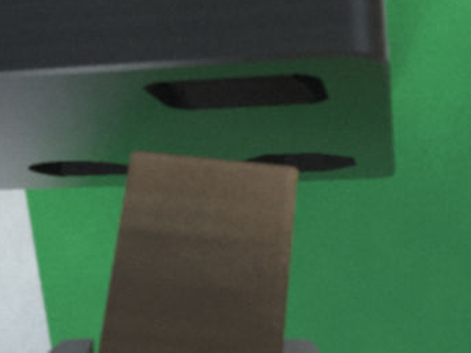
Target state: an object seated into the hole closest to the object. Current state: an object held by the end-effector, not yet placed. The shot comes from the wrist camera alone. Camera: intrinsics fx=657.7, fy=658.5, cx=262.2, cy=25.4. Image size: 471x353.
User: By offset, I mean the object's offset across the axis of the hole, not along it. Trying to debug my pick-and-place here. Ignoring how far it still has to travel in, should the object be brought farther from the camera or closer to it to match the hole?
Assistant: Farther

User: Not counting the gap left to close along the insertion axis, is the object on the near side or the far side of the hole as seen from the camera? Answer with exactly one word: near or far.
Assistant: near

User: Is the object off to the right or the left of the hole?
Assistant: It's off to the left.

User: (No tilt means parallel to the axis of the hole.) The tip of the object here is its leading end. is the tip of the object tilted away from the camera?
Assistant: no

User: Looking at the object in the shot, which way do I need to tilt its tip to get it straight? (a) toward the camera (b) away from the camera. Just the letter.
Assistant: b

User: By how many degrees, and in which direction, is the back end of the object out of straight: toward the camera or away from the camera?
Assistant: 2°, away from the camera

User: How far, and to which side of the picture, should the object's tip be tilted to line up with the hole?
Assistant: 6° to the left
